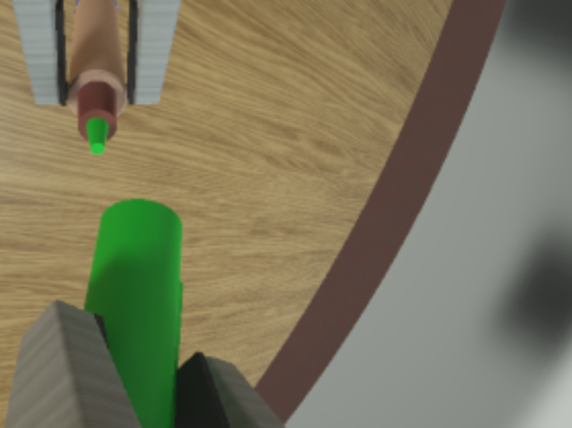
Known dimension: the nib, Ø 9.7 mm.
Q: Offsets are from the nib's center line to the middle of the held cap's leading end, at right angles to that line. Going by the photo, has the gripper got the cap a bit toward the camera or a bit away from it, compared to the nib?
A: A bit toward the camera, 2.9 mm.
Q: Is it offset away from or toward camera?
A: Toward
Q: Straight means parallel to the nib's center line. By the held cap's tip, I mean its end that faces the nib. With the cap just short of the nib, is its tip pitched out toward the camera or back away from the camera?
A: Out toward the camera
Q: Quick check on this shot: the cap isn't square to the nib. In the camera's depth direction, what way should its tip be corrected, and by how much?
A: Away from the camera, 9°
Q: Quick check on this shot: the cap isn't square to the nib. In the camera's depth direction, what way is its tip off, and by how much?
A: Toward the camera, 9°
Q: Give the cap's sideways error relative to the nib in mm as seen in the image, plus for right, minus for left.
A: +7.0 mm
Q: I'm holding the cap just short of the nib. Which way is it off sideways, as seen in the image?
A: Right.
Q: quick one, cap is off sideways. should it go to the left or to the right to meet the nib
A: to the left
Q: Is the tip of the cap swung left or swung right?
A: It's swung right.
